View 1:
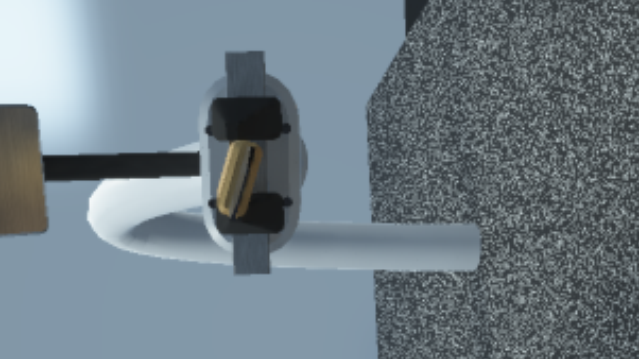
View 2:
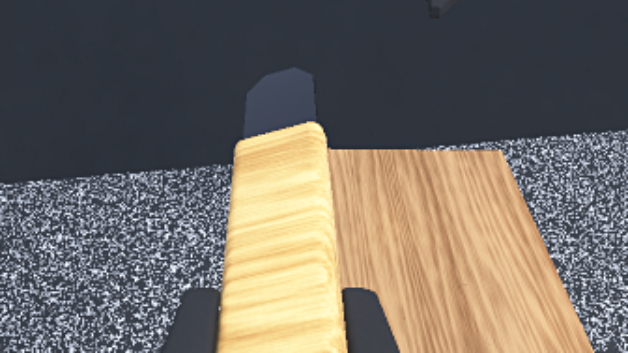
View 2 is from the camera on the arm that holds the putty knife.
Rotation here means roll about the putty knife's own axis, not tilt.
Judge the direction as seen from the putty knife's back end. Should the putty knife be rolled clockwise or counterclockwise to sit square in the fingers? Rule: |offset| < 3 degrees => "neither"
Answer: Clockwise
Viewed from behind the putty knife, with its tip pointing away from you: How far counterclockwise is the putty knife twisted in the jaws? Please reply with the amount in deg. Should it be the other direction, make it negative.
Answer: 18
